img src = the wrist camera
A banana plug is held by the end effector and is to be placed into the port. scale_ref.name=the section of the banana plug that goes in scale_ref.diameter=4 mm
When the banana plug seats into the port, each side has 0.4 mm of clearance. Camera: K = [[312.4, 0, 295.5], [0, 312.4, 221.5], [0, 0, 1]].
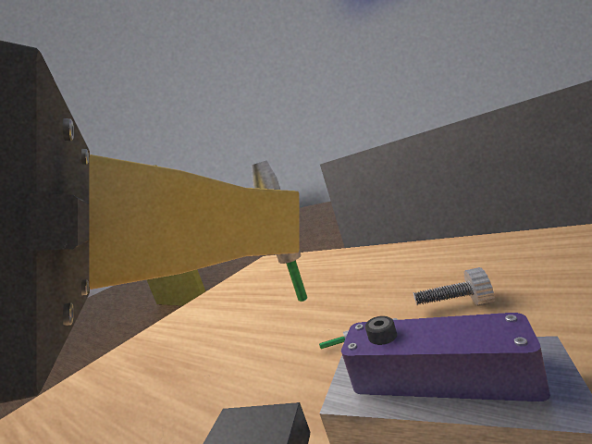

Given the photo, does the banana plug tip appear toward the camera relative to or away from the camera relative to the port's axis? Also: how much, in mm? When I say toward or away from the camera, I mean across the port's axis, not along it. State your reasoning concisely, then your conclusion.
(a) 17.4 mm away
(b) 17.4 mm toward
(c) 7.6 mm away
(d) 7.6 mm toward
Lower end at (303, 299), port at (378, 323)
Gap along the axis ≈ 29.0 mm
Pushed straight in, it lands at (324, 362)
Its miss has a component of 23.1 px toward the camera
Scale that way ≈ 1.33 px/mm
Offset = 23.1 / 1.33 = 17.4 mm
=> b
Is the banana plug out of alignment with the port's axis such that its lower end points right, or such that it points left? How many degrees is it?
1 deg left
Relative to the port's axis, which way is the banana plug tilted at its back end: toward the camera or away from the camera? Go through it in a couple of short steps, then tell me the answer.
If it were straight, the banana plug would be seen about 67° from end-on
It's seen about 65° from end-on
Its back end leans 67 - 65 = 2° toward the camera, so its lower end points away from the camera
=> Toward
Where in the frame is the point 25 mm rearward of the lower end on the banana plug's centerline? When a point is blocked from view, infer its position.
(284, 241)
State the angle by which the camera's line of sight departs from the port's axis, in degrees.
59
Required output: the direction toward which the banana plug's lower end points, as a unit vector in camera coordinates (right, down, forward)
[0.29, 0.94, 0.20]
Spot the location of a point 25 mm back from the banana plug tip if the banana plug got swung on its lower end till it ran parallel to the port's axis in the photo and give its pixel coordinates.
(283, 241)
